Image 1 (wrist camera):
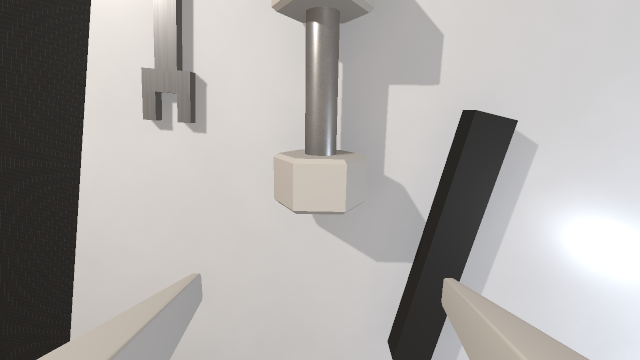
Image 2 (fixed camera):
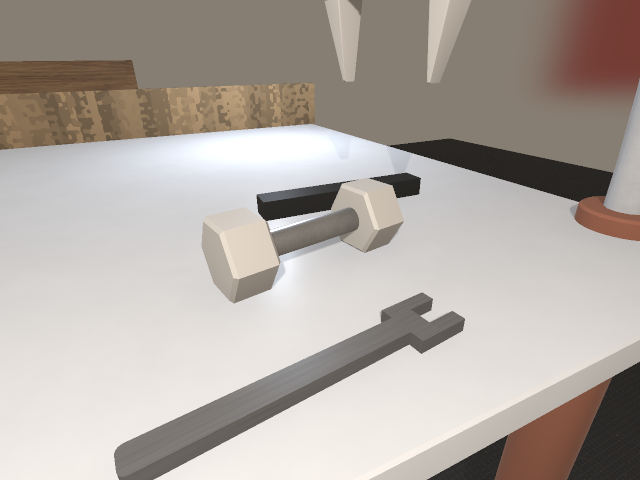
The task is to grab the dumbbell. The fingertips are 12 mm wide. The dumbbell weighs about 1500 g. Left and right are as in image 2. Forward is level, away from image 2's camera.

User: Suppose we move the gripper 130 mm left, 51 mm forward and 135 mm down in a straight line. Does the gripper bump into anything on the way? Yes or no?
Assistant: No
